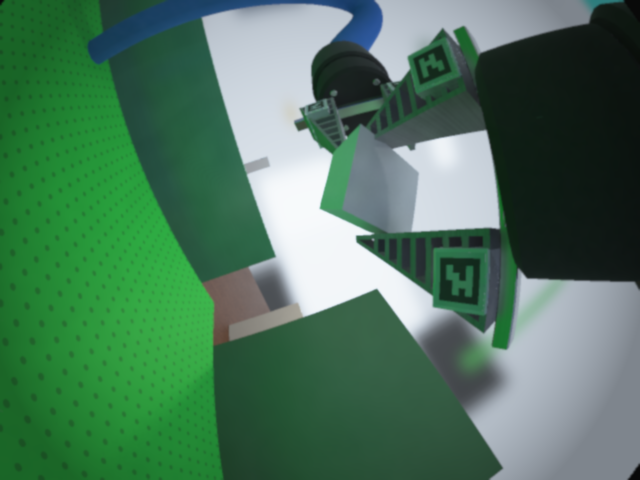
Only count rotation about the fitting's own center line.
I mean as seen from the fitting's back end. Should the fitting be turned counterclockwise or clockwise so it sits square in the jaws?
Counterclockwise

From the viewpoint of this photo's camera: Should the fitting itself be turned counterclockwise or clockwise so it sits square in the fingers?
Counterclockwise

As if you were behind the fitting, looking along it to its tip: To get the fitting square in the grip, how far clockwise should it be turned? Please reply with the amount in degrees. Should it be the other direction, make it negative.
-18

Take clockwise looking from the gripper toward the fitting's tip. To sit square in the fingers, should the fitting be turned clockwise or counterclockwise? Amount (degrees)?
18° counterclockwise

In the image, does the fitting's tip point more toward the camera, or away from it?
Away
